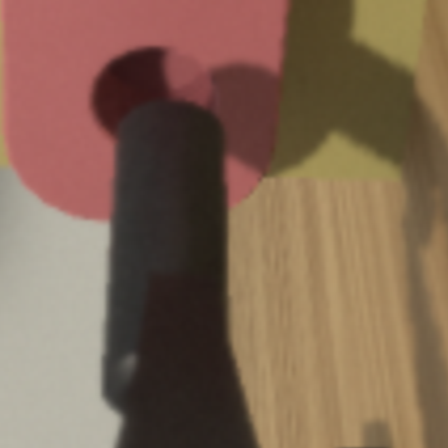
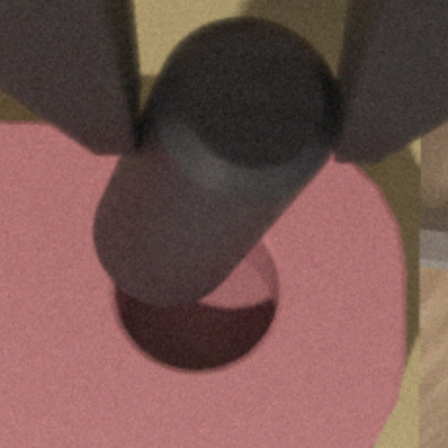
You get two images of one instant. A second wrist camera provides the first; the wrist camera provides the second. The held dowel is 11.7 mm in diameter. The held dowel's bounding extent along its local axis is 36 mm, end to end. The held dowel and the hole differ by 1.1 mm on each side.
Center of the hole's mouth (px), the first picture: (154,102)
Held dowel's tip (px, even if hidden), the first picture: (171,129)
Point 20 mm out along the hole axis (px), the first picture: (151,206)
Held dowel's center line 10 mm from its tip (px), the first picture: (169,197)
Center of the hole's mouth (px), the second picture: (197,287)
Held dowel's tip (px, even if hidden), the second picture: (164,237)
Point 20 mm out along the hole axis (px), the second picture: (194,228)
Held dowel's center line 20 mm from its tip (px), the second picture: (208,170)
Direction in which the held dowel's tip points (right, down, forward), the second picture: [-0.20, 0.23, 0.95]
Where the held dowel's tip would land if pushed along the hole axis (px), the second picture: (167,265)
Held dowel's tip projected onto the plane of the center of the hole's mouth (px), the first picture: (171,83)
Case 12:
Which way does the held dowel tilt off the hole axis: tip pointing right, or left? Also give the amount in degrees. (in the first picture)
0.4° right
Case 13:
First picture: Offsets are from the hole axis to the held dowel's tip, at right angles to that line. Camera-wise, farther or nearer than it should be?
Nearer
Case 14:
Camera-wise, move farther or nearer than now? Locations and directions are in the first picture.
Farther
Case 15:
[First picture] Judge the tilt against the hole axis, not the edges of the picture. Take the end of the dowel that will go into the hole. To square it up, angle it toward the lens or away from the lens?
Away from the lens
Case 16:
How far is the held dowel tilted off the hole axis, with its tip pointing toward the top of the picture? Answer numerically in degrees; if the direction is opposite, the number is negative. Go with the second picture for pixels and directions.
0.4
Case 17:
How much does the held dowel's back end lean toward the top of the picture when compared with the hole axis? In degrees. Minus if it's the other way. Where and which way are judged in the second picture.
-0.4
